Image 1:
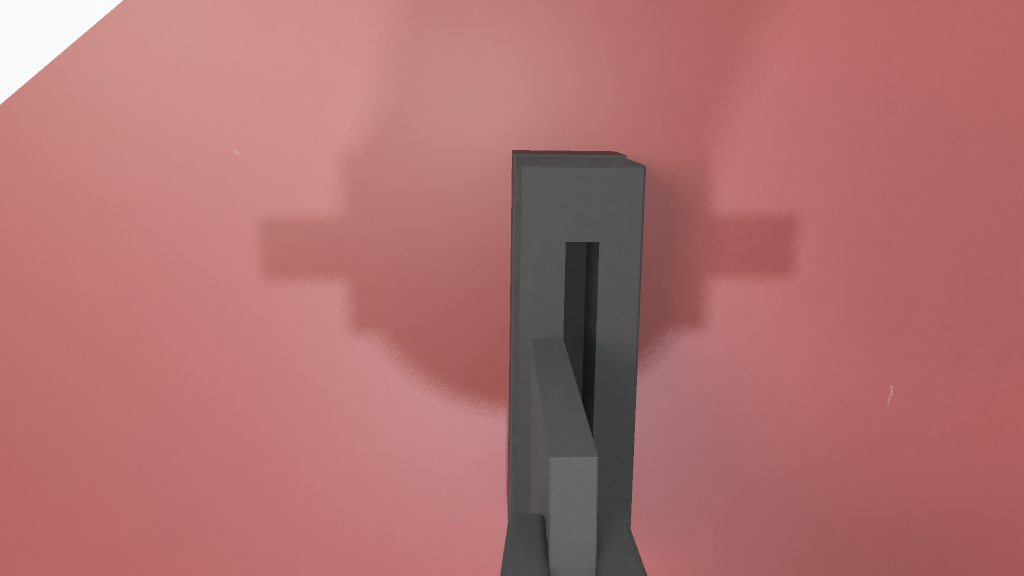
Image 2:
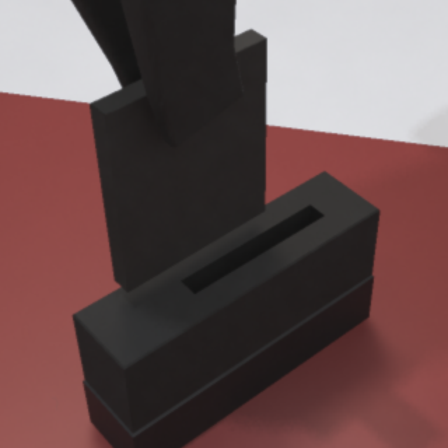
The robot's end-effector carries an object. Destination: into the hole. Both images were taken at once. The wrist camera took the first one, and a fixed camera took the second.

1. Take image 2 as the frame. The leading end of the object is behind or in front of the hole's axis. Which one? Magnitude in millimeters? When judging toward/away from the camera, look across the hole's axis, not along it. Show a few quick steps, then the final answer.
Image 2: leading end at (192, 244), hole at (255, 247)
Image 1: leading end at (546, 459), hole at (579, 363)
Let g be the gap along the axis, d the offset away from image 2's camera, and s the offset to the right in image 2
s ≈ -18.3 mm
In image 2 it looks 0.6 mm out along the axis: 0.71 g + 0.7 d + 0.03 s = 0.6
In image 1 it looks 16.2 mm out along the axis: 0.3 g - 0.8 d - 0.52 s = 16.2
Solving: g = 7.2 mm, d = -5.7 mm
Answer: In front, 5.7 mm
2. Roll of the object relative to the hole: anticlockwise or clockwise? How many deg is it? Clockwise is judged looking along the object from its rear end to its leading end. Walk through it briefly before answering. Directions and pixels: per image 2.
Across its leading end, its midline runs from (120, 287) to (258, 206)
Matched to the hole, that would run from (120, 286) to (259, 206)
So it's rolled about 1° anticlockwise
Answer: Anticlockwise, 1 degree
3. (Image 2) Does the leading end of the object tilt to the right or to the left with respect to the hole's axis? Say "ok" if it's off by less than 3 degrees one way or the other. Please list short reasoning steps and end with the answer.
Leading end at (192, 244)
30 mm back along its center line: (188, 163)
If it were straight, that would be at (188, 163)
The difference has a component of 0.0 px to the right
At about 3.77 px/mm, that's 0.0 / 3.77 = 0.0 mm
Its rear end leans asin(0.0 / 30) = 0° that way
Answer: ok
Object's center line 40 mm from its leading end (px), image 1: (561, 558)
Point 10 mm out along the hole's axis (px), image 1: (583, 378)
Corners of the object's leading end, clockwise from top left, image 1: (531, 338), (563, 338), (561, 573), (530, 573)
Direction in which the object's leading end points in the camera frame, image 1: [-0.02, -0.20, 0.98]
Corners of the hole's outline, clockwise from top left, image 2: (180, 281), (310, 204), (325, 215), (194, 294)
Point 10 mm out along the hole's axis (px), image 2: (255, 222)
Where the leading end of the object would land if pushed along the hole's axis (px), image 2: (193, 262)
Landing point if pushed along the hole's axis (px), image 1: (544, 445)
